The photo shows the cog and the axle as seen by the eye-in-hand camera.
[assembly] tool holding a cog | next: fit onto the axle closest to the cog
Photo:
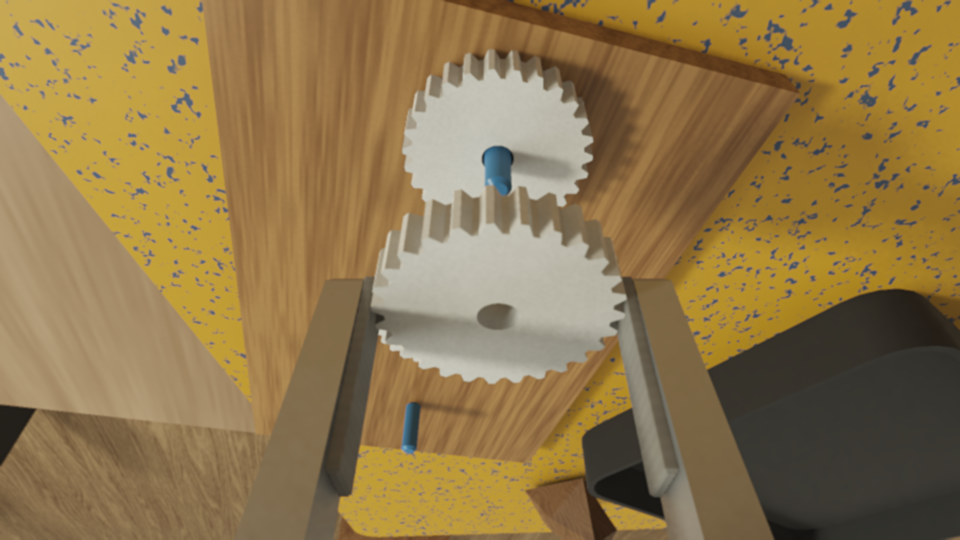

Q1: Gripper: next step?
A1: It's lined up and straight, so guide it straight on.
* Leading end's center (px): (497, 278)
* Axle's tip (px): (498, 190)
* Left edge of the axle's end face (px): (489, 190)
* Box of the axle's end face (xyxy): [489, 183, 507, 197]
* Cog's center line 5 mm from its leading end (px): (498, 302)
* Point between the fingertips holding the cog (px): (497, 291)
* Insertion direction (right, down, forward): [0.00, -0.73, 0.69]
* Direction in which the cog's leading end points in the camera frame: [0.00, -0.73, 0.69]
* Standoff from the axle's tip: 22.3 mm
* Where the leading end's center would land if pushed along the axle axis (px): (495, 191)
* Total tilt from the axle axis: 0 deg
